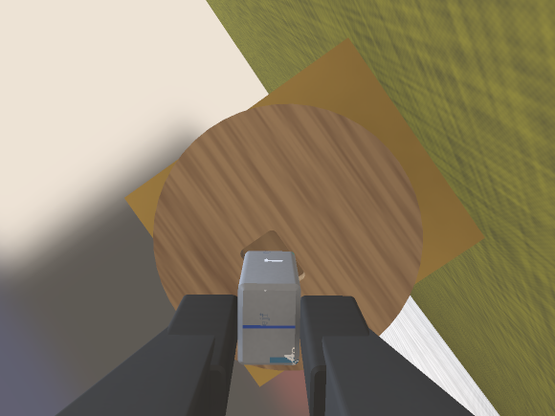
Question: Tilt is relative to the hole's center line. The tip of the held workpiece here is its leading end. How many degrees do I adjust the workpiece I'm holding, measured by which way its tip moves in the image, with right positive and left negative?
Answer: 3.2°
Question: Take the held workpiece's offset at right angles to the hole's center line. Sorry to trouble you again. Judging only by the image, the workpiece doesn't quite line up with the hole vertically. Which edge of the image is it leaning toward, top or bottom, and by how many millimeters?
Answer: Top, 0.9 mm
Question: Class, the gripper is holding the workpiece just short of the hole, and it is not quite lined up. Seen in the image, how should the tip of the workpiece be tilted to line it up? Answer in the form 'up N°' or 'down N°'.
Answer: down 4.5°
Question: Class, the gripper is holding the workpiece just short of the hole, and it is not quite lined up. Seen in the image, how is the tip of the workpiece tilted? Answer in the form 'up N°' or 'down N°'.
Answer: up 4.5°
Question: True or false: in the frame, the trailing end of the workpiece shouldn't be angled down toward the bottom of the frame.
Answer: True
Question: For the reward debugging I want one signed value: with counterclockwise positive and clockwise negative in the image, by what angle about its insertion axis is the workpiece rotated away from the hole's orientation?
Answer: -36.0°
